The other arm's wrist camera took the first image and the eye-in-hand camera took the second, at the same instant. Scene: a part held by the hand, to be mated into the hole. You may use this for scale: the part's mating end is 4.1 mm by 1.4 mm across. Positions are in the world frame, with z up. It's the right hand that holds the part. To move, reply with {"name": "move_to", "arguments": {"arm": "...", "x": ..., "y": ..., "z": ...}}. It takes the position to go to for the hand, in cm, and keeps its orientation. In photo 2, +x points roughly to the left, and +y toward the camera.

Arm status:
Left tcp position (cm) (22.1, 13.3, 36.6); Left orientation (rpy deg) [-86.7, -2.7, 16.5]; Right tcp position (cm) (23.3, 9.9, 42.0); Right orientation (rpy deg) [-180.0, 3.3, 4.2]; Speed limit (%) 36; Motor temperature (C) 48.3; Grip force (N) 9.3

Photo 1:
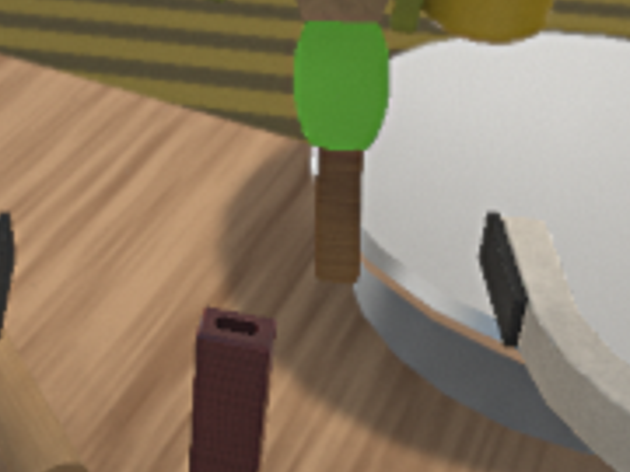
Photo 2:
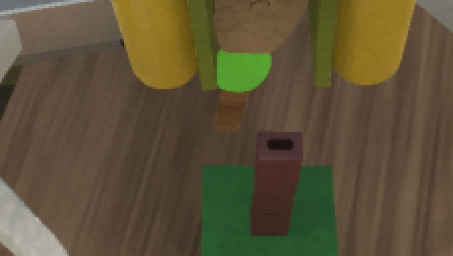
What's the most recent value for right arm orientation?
[-180.0, 3.3, 4.2]
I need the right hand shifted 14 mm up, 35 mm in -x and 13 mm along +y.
{"name": "move_to", "arguments": {"arm": "right", "x": 19.8, "y": 11.2, "z": 43.4}}
